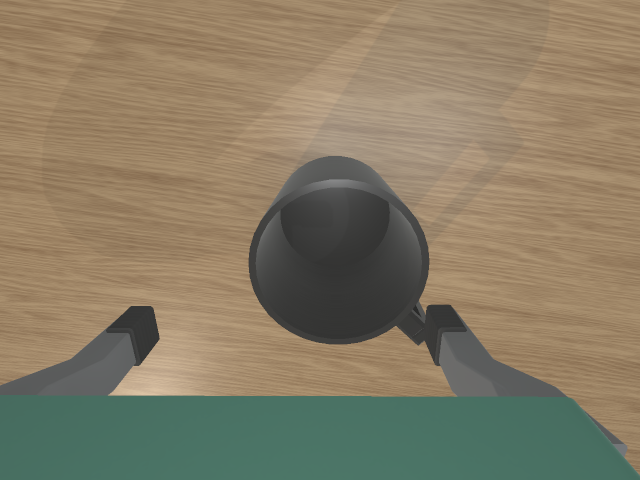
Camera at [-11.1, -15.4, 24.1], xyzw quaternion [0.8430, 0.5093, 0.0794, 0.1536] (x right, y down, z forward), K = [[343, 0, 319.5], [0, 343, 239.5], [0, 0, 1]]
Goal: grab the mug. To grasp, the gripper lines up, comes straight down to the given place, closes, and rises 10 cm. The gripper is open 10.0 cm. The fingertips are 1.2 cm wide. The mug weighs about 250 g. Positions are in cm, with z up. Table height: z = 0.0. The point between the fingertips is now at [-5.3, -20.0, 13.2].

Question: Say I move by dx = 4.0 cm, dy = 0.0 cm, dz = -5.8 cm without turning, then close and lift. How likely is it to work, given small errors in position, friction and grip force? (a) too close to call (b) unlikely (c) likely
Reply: a
